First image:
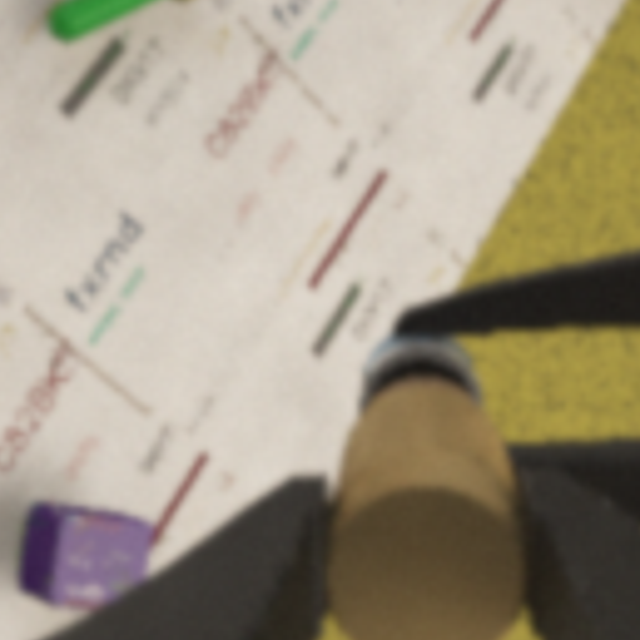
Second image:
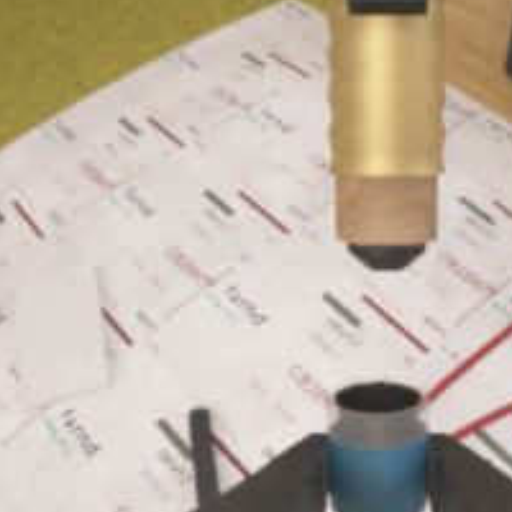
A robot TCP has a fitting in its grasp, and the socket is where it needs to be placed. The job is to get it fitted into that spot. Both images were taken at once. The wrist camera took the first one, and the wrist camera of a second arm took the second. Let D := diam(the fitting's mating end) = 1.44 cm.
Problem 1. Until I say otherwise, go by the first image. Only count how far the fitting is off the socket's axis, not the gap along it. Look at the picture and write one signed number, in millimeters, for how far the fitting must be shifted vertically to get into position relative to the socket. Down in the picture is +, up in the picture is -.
+1.8 mm

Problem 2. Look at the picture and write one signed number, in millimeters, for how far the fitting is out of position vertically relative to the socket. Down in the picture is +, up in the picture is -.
-1.8 mm

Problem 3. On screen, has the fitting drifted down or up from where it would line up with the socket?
Up
